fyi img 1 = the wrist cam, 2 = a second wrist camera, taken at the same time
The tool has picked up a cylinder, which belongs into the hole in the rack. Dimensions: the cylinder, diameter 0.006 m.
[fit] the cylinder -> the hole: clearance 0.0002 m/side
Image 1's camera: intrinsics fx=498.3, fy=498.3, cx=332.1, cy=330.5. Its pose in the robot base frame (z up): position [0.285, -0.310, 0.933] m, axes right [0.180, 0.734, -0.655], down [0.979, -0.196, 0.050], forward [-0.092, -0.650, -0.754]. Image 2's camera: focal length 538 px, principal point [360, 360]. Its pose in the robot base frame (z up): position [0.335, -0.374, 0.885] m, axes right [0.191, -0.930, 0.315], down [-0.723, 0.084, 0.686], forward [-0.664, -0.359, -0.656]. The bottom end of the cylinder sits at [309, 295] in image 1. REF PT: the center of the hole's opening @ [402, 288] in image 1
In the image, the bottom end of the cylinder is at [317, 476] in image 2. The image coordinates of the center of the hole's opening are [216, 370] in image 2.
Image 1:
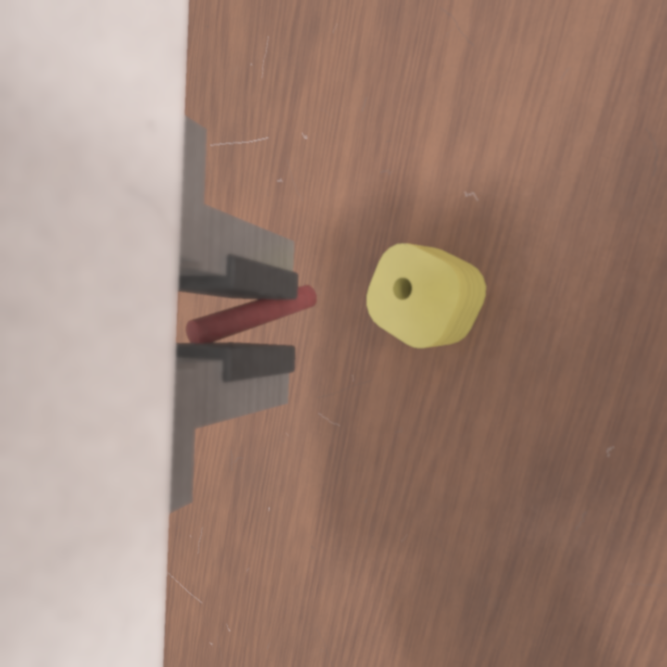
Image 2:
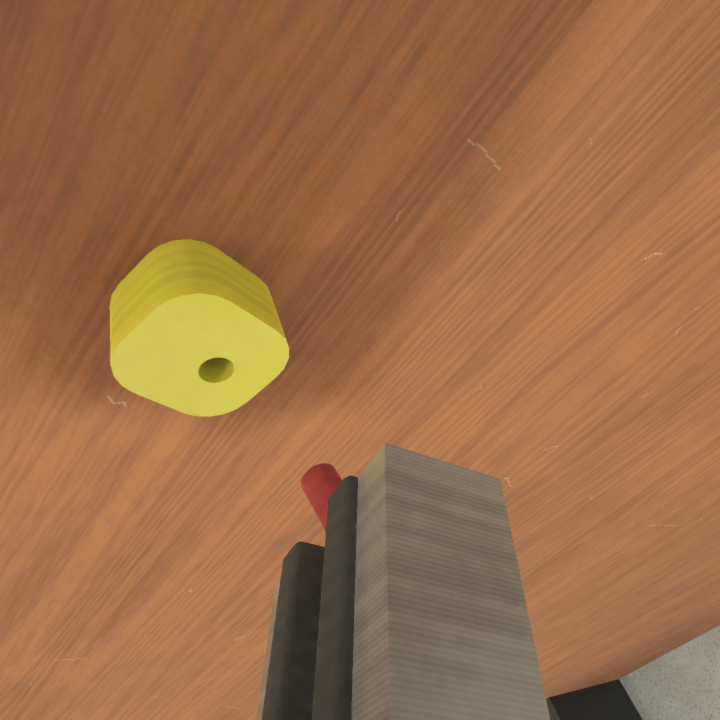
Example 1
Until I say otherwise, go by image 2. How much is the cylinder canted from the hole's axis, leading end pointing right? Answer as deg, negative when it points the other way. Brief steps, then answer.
Leading end at [317, 476]
10 mm back along its center line: [344, 521]
If it were straight, that would be at [335, 532]
The difference has a component of 10.7 px right
At about 6.87 px/mm, that's 10.7 / 6.87 = 1.6 mm
Its tail end leans asin(1.6 / 10) = 9° that way, so its leading end points left
So: -9
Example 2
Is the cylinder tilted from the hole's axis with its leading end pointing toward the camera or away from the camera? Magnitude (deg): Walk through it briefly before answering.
Leading end at [317, 476]
10 mm back along its center line: [344, 521]
If it were straight, that would be at [335, 532]
The difference has a component of 5.9 px toward the camera
At about 3.15 px/mm, that's 5.9 / 3.15 = 1.9 mm
Its tail end leans asin(1.9 / 10) = 11° that way, so its leading end points away from the camera
So: Away, 11°
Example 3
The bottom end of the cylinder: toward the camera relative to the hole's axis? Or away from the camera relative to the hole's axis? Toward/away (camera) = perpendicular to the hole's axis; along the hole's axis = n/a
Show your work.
Image 2: leading end at [317, 476], hole at [216, 370]
Image 1: leading end at [309, 295], hole at [402, 288]
Let g be the gap along the axis, d the offset away from image 2's camera, and s the offset to the right in image 2
s ≈ 11.7 mm
In image 2 it looks 19.6 mm out along the axis: 0.71 g + 0.7 d - 0.06 s = 19.6
In image 1 it looks 2.4 mm across the axis (down is positive): -0.87 d + 0.48 s = 2.4
Solving: g = 24.9 mm, d = 3.7 mm
So: Away
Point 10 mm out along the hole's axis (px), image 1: [381, 288]
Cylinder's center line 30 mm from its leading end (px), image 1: [211, 328]
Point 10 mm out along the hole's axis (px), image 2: [224, 412]
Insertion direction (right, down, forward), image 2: [-0.32, -0.69, 0.66]
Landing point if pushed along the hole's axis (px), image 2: [283, 368]
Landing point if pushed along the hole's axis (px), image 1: [367, 295]
